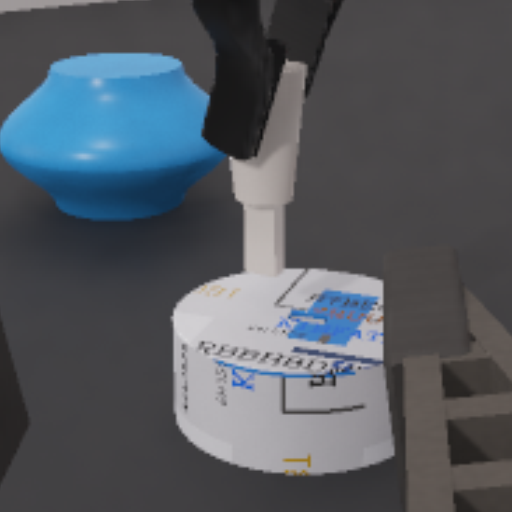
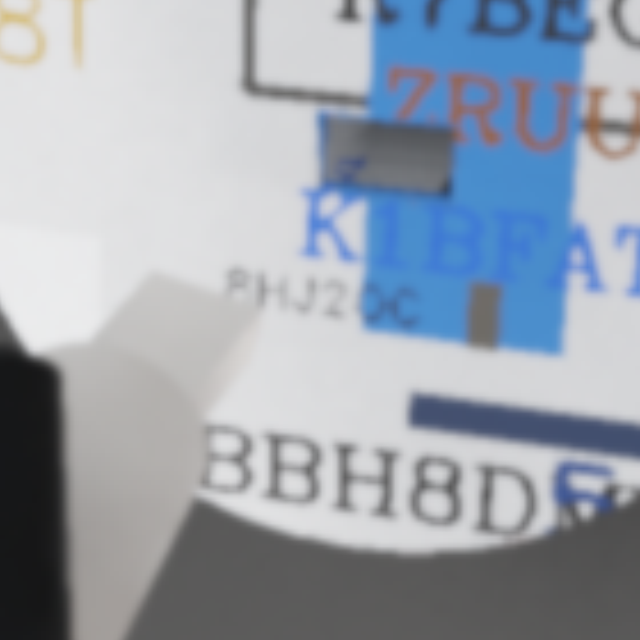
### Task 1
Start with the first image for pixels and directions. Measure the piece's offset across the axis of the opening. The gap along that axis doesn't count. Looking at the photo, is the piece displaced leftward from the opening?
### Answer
Yes
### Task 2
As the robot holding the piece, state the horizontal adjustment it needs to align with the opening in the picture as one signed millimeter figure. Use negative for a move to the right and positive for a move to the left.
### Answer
-10 mm
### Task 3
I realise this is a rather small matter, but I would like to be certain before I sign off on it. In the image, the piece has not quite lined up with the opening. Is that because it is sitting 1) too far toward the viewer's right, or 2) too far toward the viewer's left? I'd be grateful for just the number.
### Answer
2
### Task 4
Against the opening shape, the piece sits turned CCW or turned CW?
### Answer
CW
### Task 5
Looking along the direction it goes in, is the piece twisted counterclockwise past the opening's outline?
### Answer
No.
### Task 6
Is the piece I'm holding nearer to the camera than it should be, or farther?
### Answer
It's nearer than it should be.
